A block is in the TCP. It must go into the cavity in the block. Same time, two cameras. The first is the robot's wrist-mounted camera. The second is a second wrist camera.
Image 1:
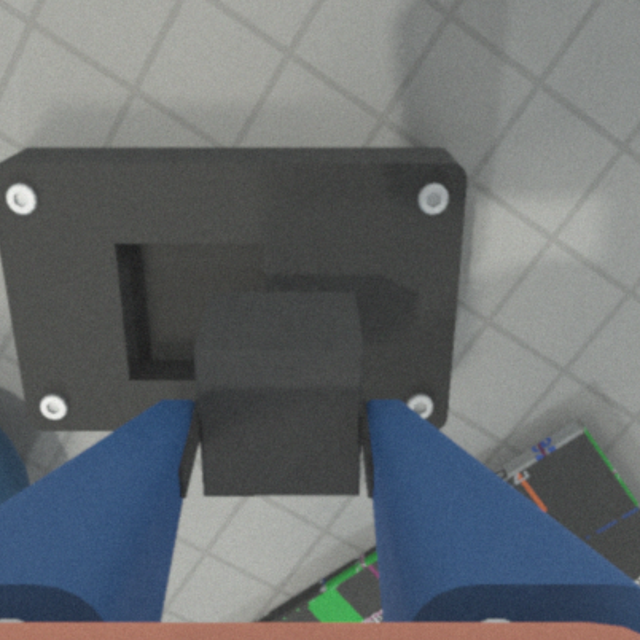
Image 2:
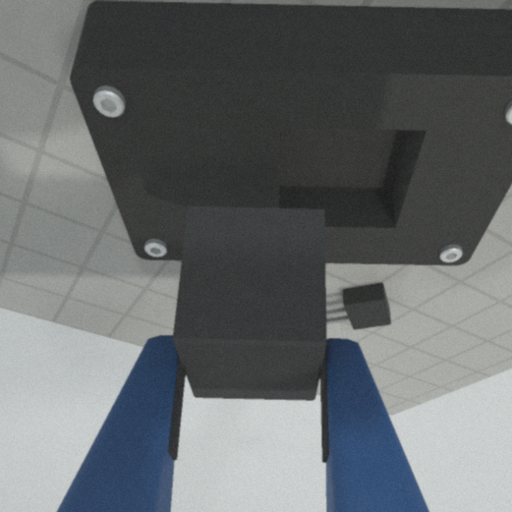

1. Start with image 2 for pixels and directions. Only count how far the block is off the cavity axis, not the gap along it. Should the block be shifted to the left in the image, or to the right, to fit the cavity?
It should be shifted to the right.
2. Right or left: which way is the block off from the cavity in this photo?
It's off to the left.
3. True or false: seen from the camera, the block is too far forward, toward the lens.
True
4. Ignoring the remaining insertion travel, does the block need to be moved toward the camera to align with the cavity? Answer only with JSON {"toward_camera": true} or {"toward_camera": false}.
{"toward_camera": false}
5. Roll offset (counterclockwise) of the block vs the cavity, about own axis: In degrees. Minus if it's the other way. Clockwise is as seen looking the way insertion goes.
0.0
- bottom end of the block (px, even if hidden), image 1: (284, 357)
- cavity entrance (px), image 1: (194, 314)
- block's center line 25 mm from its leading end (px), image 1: (280, 428)
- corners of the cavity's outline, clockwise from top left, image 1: (114, 243), (264, 243), (267, 380), (129, 380)
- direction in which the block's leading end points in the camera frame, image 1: [-0.01, -0.46, 0.89]
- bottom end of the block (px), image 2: (258, 248)
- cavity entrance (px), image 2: (344, 183)
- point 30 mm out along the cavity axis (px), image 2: (350, 316)
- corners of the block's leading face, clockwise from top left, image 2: (192, 205), (321, 209), (312, 282), (206, 280)
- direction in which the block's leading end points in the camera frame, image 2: [0.02, -0.91, 0.41]
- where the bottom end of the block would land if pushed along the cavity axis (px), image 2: (260, 176)
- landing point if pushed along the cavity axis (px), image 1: (286, 321)
